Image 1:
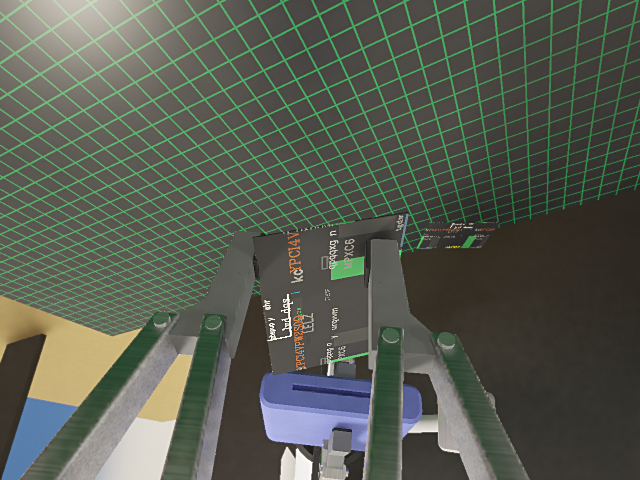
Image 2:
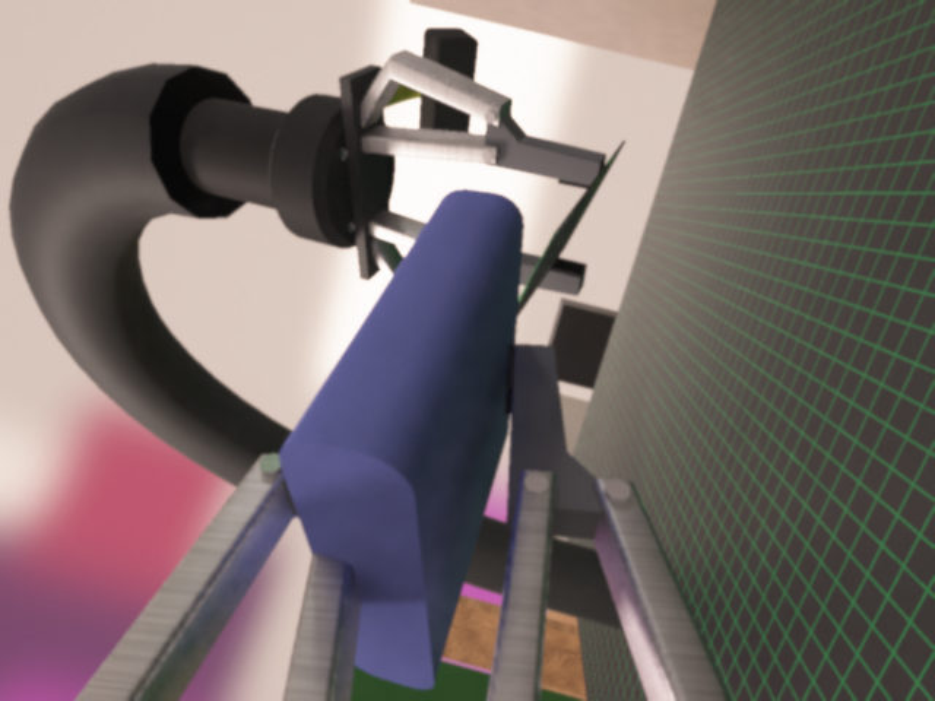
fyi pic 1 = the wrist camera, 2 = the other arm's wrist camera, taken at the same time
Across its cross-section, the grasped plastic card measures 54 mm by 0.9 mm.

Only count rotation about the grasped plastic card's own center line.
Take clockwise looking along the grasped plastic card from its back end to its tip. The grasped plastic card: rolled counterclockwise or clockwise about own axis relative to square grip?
Counterclockwise

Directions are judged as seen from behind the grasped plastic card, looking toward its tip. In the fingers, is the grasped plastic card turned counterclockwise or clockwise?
Counterclockwise

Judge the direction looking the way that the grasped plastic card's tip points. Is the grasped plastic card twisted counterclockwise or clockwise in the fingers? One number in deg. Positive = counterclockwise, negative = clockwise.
19.1

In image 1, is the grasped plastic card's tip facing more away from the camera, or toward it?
Away
